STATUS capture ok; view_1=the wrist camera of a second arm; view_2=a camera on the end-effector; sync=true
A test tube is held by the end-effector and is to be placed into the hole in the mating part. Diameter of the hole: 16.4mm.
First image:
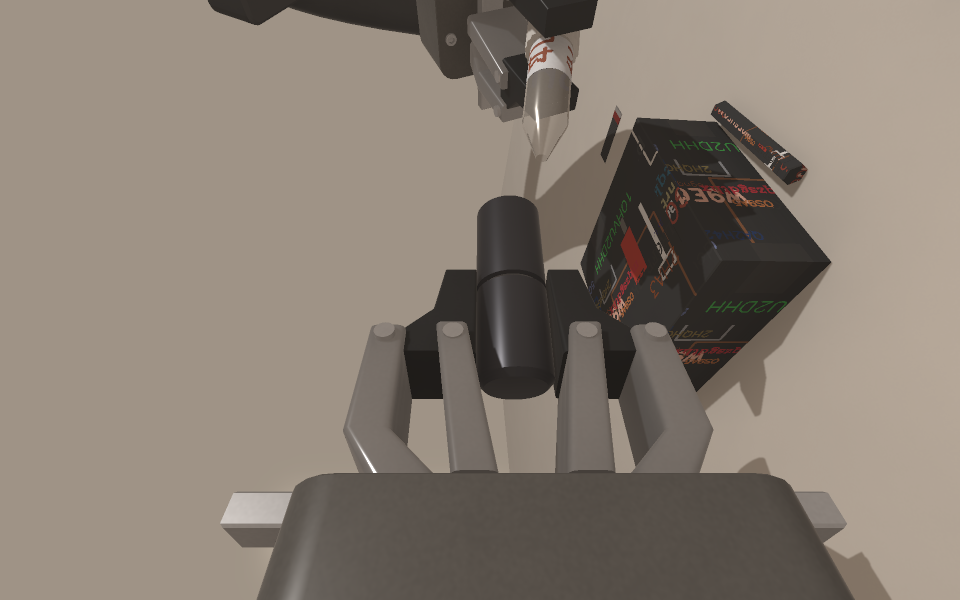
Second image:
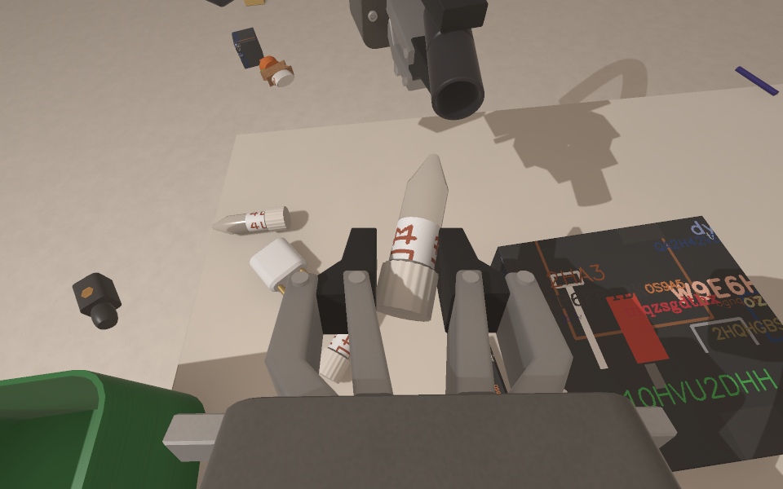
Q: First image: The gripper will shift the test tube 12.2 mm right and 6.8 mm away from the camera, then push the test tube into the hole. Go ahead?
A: Not yet. That move goes the wrong way. Swing the test tube's back end 9° left and 12° away from the camera, pivoting on its leading end. Move the test tube 12.2 mm left and 6.8 mm away from the camera. Then guide it straight in.
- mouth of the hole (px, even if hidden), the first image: [507, 217]
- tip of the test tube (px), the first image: [541, 158]
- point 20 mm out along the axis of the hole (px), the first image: [505, 173]
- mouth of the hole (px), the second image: [457, 100]
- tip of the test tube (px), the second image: [434, 156]
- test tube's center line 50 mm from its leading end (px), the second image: [407, 284]
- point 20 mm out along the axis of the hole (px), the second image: [464, 141]
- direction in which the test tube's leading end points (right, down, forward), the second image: [0.22, -0.91, 0.34]
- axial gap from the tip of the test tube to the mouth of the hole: 17.2 mm
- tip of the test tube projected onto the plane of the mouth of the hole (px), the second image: [430, 123]
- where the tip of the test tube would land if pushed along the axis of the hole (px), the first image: [546, 196]

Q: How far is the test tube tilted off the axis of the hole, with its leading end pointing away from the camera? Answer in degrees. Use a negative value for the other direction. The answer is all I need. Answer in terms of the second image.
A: -4

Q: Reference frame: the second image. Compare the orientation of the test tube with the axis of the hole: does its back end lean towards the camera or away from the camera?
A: away

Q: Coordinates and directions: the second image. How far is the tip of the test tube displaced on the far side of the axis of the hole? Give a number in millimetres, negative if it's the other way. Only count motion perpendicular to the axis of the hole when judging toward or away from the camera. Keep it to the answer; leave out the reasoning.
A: 8.5

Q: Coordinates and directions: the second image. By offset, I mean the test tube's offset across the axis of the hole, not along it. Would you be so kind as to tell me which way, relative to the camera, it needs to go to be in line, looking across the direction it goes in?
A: Toward the camera
